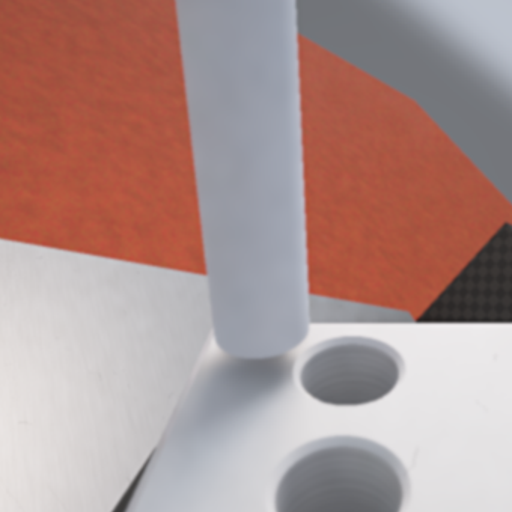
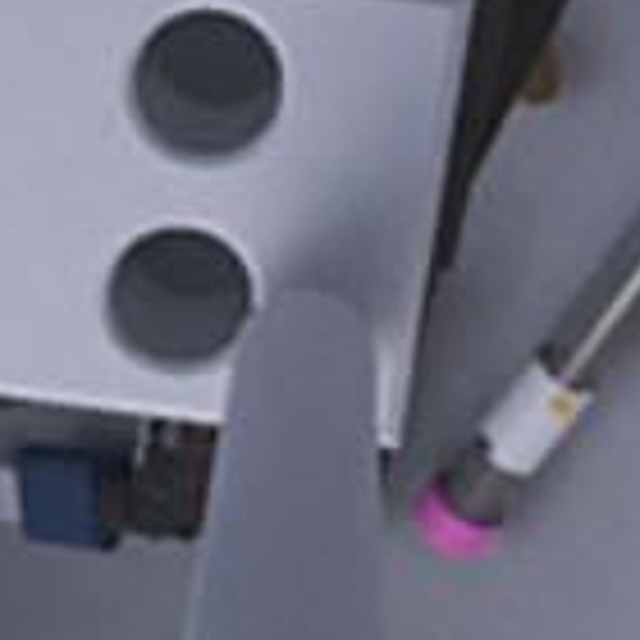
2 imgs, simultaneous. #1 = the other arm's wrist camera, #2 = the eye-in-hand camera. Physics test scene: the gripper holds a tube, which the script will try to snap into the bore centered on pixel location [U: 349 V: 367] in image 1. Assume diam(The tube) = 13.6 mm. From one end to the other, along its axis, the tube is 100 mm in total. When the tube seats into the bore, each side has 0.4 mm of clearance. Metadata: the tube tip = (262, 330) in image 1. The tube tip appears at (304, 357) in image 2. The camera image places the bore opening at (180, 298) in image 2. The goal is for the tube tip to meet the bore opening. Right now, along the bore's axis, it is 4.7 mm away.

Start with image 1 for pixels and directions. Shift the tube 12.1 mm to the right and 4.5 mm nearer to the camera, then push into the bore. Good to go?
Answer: Yes. It's already straight, so go ahead.
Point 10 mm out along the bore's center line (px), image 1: (347, 308)
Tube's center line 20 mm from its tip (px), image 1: (252, 202)
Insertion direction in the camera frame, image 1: [0.01, 0.92, 0.39]
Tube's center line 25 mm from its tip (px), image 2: (297, 467)
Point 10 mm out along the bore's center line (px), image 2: (172, 334)
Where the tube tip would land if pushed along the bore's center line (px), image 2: (305, 339)
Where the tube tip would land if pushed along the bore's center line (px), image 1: (265, 357)
